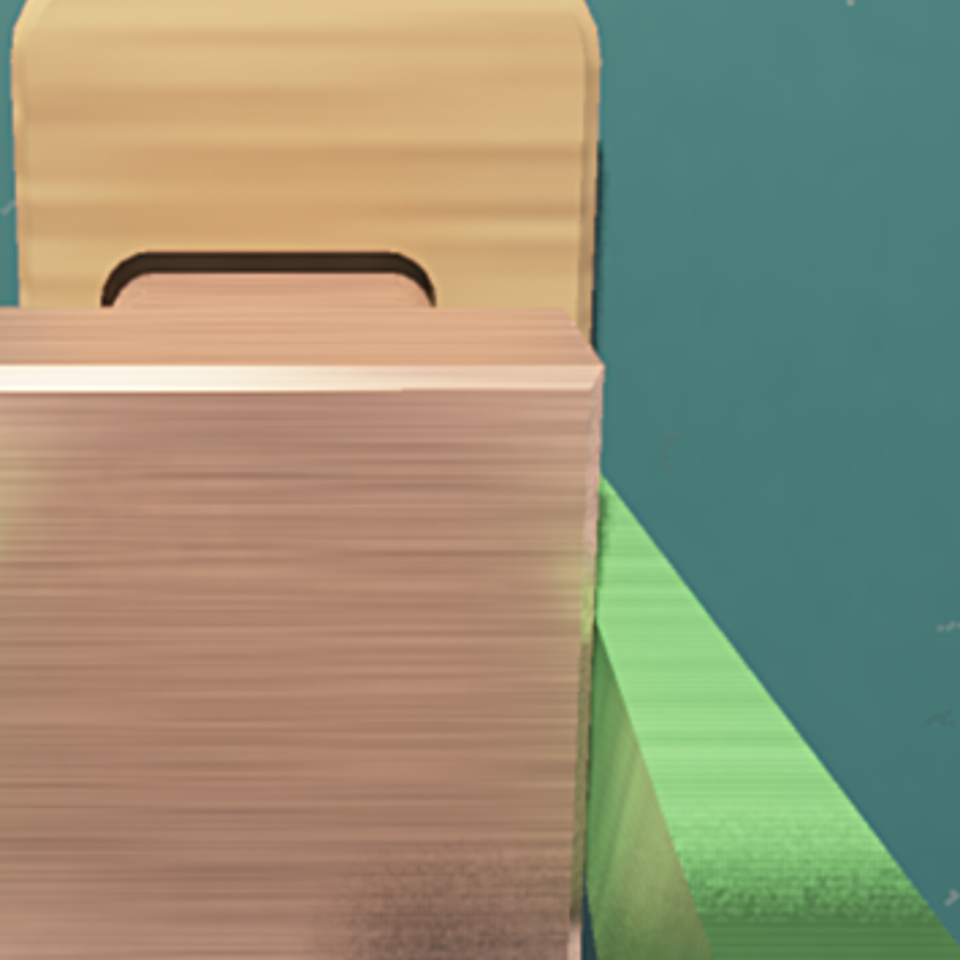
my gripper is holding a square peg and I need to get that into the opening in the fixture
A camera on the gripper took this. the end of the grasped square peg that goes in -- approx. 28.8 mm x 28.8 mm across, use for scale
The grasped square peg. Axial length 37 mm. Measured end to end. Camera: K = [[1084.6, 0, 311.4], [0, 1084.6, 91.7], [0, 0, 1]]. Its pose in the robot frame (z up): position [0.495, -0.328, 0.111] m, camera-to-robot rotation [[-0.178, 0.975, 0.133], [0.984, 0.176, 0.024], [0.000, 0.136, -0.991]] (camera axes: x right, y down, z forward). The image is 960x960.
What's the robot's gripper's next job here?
It's lined up and straight, so push it straight in.
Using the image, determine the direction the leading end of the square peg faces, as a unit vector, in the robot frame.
[0.00, 0.00, -1.00]
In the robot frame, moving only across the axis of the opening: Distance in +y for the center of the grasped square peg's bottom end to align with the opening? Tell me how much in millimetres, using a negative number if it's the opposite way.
-0.5
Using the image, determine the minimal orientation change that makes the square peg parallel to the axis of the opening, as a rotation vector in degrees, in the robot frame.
[0, 0, 0]
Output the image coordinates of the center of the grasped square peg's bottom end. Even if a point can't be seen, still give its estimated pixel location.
(273, 421)
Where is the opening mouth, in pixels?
(269, 411)
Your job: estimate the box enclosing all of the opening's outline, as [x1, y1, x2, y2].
[98, 250, 438, 566]
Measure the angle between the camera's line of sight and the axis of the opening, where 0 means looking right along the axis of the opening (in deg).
24 deg
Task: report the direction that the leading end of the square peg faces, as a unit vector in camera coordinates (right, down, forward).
[0.00, -0.14, 0.99]
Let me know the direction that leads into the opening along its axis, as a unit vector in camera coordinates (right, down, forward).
[0.00, -0.14, 0.99]
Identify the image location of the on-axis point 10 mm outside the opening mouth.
(264, 462)
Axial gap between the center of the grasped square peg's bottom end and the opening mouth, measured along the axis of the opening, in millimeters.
1.5 mm
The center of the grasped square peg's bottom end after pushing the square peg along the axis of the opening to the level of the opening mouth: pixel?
(274, 414)
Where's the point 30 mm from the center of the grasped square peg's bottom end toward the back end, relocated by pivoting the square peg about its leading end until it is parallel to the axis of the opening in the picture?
(257, 621)
